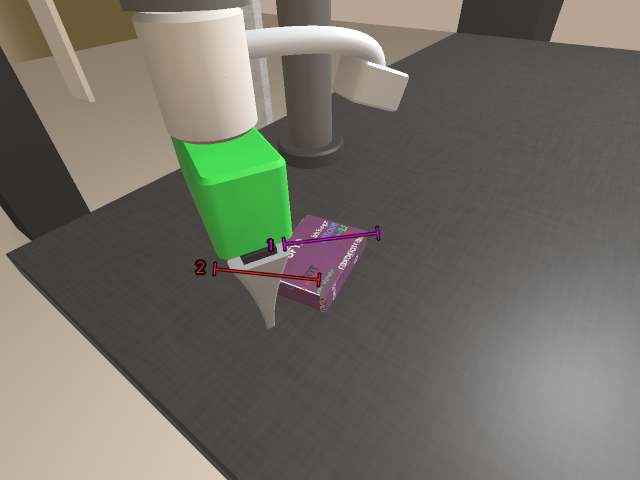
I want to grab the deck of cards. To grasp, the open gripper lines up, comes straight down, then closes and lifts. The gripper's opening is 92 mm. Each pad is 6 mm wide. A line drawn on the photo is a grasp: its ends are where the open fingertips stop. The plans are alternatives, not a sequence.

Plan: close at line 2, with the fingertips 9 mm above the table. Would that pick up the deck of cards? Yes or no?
No

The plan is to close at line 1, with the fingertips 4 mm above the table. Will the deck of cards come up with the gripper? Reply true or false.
false

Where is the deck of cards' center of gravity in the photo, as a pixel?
(315, 258)
